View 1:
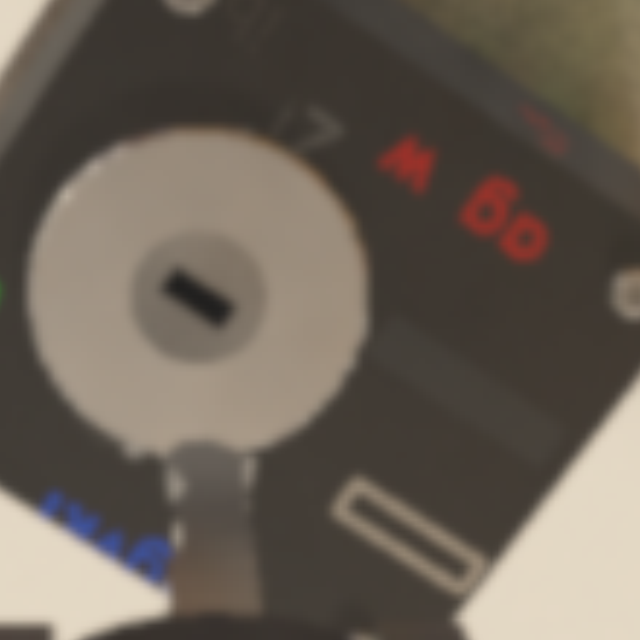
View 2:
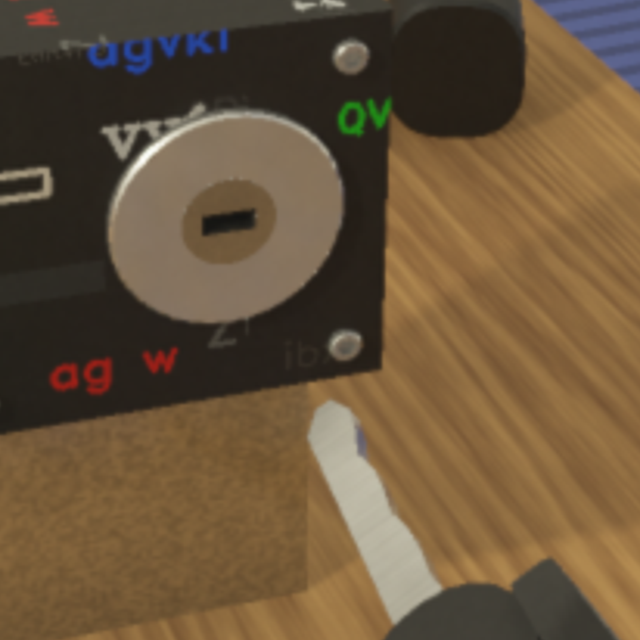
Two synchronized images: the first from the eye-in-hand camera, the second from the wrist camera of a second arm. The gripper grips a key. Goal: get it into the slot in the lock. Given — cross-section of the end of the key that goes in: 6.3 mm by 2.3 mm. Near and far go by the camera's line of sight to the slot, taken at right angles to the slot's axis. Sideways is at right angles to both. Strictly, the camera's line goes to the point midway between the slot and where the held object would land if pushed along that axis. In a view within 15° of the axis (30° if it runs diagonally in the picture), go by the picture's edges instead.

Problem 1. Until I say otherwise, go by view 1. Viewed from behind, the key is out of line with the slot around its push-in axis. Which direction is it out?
Counterclockwise

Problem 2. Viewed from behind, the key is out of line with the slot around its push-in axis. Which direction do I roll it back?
Clockwise
